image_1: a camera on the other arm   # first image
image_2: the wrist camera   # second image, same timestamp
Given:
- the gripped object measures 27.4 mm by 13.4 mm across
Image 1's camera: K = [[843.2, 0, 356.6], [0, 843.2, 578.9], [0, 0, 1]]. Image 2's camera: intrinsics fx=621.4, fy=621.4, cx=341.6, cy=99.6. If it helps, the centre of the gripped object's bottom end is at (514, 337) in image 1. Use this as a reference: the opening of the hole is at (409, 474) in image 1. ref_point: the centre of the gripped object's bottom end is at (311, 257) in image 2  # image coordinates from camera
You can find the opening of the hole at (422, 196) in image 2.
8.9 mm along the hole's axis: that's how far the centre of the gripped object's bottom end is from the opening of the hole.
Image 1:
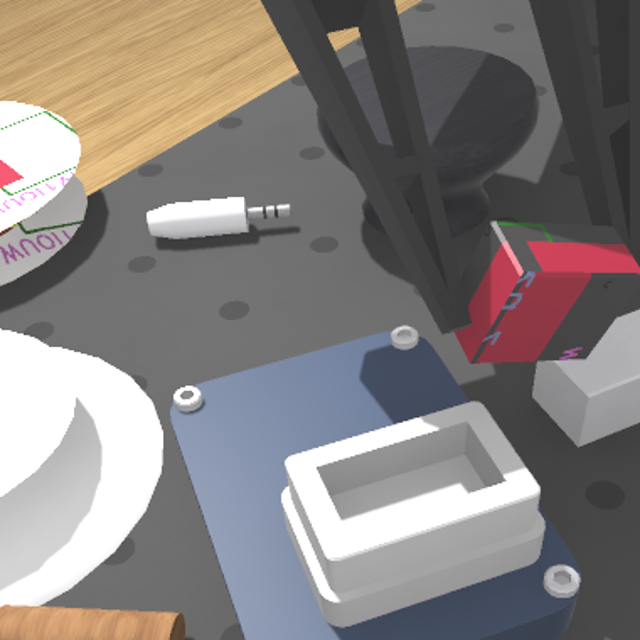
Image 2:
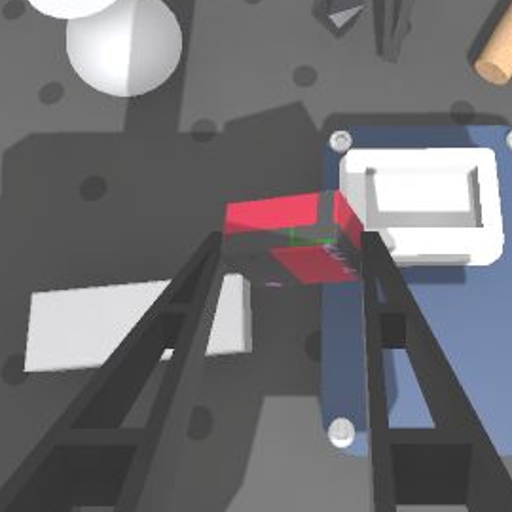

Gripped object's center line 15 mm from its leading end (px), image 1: (552, 277)
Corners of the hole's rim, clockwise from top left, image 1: (315, 467), (467, 421), (506, 481), (346, 532)
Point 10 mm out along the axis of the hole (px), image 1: (409, 435)
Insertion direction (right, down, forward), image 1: [0.06, 0.59, 0.81]
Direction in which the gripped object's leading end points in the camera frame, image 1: [-0.30, 0.49, 0.82]
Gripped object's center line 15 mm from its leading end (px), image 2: (289, 234)
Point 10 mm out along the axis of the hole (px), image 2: (427, 186)
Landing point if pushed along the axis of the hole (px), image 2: (313, 263)
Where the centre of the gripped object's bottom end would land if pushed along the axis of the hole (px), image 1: (510, 373)
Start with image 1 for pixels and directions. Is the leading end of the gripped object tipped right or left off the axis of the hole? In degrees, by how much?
21° left
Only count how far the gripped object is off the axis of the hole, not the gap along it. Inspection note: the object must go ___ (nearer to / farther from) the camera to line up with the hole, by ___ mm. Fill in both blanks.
Nearer to, 29.2 mm
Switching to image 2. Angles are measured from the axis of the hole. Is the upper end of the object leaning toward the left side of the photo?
Yes
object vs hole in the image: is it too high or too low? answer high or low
low
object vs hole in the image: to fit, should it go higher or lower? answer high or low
high
